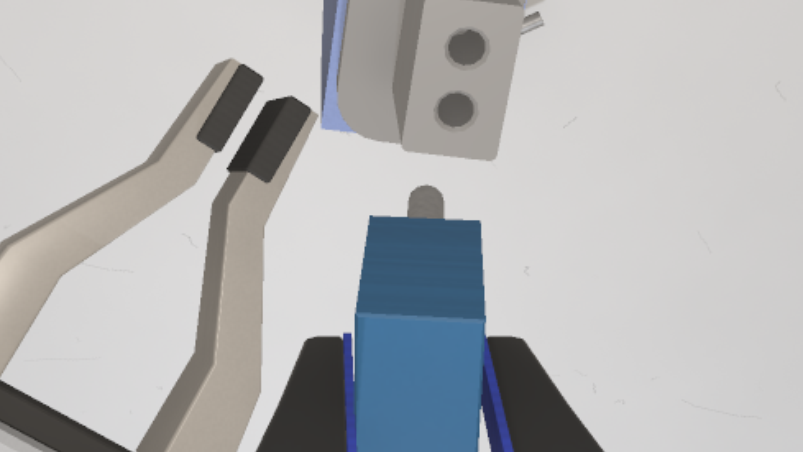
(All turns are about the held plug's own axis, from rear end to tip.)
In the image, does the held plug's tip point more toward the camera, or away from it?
Away
